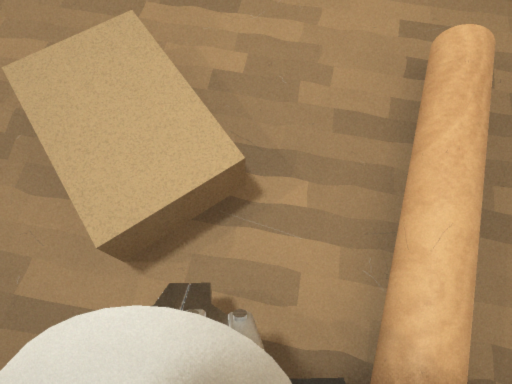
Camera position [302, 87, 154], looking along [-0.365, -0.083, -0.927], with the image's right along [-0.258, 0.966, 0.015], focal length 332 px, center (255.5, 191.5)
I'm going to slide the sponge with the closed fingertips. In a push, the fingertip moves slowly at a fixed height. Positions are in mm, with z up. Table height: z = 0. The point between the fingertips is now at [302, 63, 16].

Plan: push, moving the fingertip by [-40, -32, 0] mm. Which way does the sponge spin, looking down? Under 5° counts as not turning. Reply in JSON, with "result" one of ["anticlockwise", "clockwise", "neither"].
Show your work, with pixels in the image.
The push goes from [191, 306] to [152, 196].
In the image, it goes mostly up.
The center of mass is at [128, 128].
The push's line passes through the center of mass.
Pushing up, through the center of mass, slides it with almost no turn.
Answer: {"result": "neither"}
